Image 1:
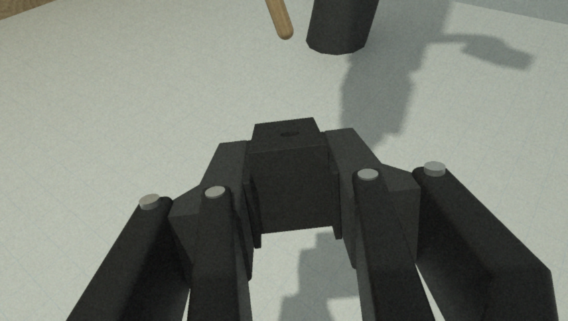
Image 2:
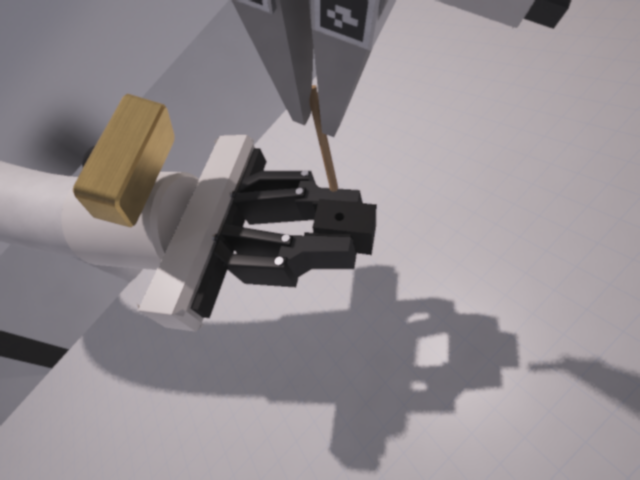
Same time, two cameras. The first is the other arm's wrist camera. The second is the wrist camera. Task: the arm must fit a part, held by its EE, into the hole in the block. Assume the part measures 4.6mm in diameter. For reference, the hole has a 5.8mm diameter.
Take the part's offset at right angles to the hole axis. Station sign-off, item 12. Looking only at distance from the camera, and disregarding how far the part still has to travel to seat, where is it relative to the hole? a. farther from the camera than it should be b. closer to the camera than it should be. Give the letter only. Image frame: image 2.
b
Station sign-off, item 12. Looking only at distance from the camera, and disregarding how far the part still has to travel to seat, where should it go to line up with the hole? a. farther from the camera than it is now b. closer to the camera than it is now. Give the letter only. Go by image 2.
a
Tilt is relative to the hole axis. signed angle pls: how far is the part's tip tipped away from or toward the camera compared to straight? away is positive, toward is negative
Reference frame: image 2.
-17°
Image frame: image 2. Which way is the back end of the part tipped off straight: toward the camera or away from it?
The back end is tipped away from the camera.
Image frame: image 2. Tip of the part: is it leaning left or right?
Right.
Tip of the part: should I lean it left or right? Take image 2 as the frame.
Left.
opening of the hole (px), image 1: [289, 134]
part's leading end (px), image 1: [288, 39]
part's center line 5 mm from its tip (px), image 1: [281, 21]
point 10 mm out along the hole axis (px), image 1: [286, 100]
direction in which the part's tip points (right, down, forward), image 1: [0.35, 0.82, 0.45]
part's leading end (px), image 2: [334, 190]
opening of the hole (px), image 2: [339, 216]
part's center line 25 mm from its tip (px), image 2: [324, 146]
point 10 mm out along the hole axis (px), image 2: [338, 206]
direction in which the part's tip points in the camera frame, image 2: [0.21, 0.73, 0.65]
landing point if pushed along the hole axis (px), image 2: [338, 220]
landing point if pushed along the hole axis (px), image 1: [298, 133]
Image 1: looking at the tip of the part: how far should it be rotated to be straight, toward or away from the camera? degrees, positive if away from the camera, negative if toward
-10°
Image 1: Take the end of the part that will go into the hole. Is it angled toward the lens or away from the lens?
Away from the lens
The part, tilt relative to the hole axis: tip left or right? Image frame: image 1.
right
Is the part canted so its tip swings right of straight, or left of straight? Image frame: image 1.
Right
